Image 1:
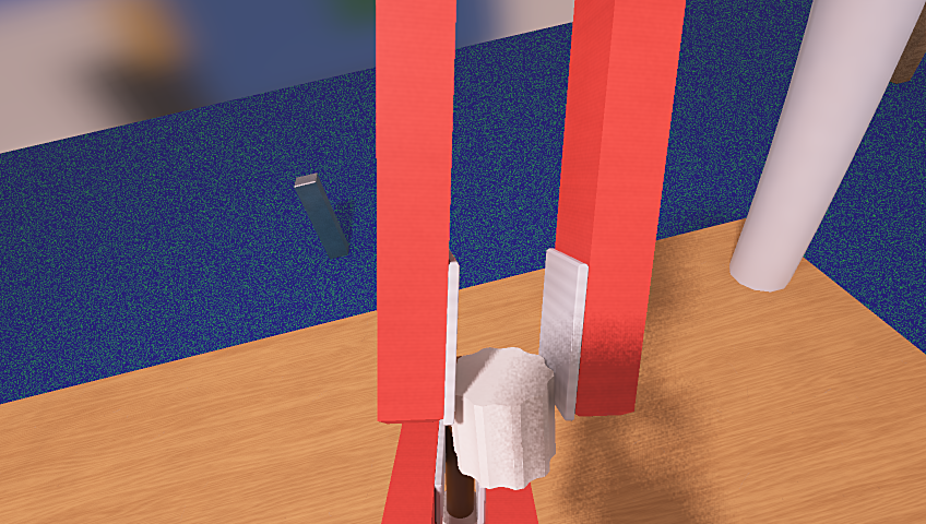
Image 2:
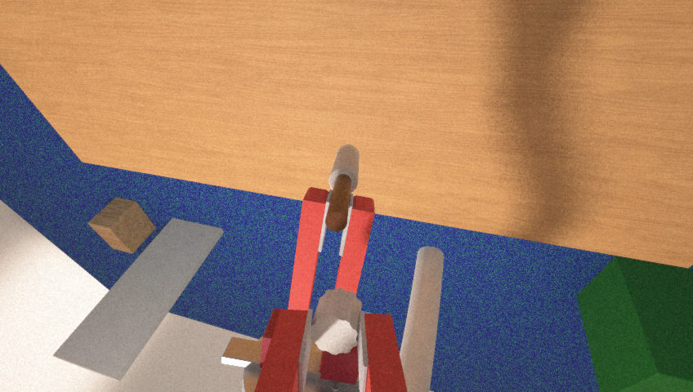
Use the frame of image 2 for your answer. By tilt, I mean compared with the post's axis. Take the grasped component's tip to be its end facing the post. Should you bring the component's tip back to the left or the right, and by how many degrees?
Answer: The left, 5.3°
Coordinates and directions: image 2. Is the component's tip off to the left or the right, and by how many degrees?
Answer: The right, 5.3°
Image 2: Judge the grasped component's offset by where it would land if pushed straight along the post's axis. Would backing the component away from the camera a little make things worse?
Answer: Yes
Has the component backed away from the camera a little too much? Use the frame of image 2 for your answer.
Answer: Yes
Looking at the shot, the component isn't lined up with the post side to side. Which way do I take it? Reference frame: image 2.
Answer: Left
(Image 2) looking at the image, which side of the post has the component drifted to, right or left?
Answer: right
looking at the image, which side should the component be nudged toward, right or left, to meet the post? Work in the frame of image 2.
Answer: left
